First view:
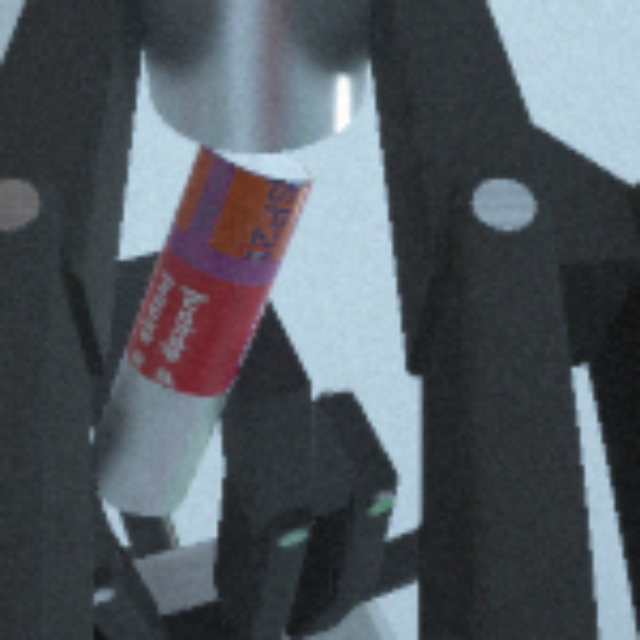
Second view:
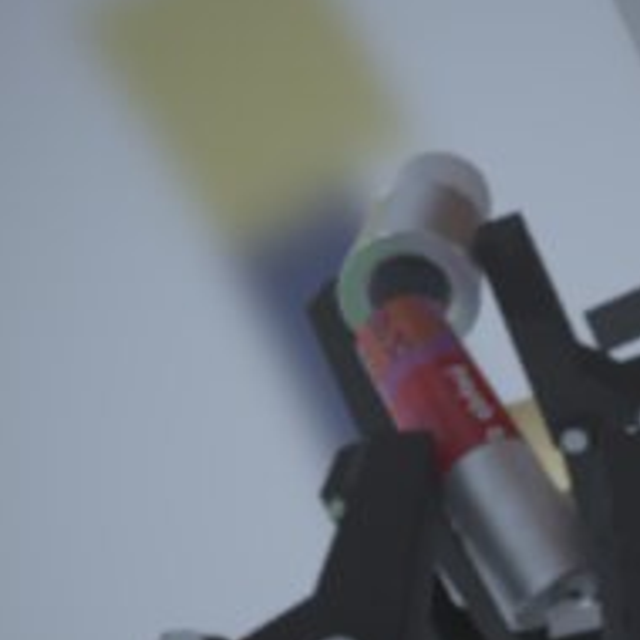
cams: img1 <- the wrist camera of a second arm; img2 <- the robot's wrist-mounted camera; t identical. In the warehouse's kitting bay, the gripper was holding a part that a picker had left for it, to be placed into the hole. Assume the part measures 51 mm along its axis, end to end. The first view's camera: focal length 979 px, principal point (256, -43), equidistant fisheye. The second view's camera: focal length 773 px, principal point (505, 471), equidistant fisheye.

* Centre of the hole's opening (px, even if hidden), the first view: (257, 81)
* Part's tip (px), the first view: (258, 158)
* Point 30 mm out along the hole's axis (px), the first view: (260, 255)
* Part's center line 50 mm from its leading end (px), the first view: (133, 484)
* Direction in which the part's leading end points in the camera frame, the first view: [0.34, -0.94, -0.06]
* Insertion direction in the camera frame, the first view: [-0.01, -0.84, -0.54]
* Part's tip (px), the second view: (399, 330)
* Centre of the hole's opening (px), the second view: (409, 297)
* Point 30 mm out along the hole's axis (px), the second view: (381, 392)
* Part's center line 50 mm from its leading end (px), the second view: (562, 600)
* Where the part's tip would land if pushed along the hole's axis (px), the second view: (409, 297)
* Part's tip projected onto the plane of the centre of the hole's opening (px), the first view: (257, 81)

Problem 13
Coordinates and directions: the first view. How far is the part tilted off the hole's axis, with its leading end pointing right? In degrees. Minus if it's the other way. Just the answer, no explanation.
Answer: 20.5

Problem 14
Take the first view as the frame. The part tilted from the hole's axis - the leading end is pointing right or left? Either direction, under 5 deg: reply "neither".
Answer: Right

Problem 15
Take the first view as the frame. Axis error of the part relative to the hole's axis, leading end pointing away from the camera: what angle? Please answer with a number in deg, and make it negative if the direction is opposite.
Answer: 28.5

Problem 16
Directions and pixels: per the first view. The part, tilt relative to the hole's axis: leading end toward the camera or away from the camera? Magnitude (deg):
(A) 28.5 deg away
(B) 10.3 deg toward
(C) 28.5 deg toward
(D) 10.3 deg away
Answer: A

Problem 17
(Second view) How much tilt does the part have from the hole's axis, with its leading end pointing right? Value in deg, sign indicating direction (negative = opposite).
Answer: -33.4

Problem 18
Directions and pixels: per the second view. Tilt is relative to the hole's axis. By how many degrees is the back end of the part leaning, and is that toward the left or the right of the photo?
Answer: 33.4°, toward the right.
